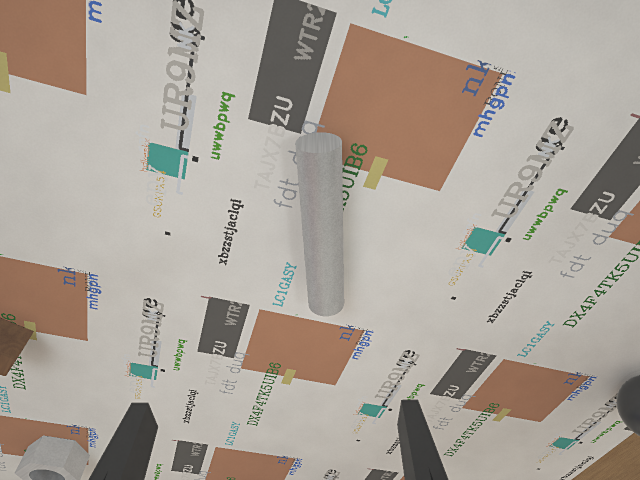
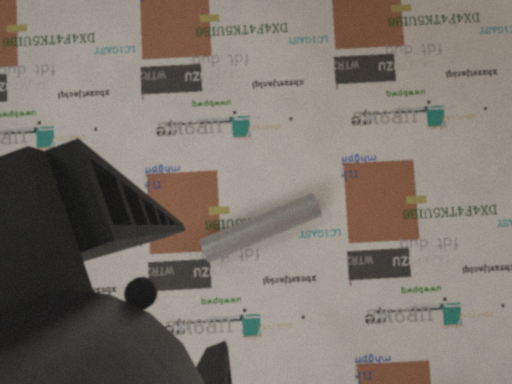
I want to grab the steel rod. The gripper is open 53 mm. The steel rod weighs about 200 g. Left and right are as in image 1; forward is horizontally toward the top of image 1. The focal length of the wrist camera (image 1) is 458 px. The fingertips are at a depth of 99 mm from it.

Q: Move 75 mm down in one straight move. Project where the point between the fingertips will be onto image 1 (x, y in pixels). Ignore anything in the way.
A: (291, 216)

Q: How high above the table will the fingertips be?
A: 50 mm

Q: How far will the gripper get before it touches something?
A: All the way

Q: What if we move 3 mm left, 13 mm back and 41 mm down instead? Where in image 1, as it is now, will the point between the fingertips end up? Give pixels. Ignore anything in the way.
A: (278, 314)

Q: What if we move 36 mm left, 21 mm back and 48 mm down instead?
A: (178, 317)

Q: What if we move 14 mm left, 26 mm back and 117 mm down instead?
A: (267, 211)

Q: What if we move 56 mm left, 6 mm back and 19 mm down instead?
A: (63, 360)
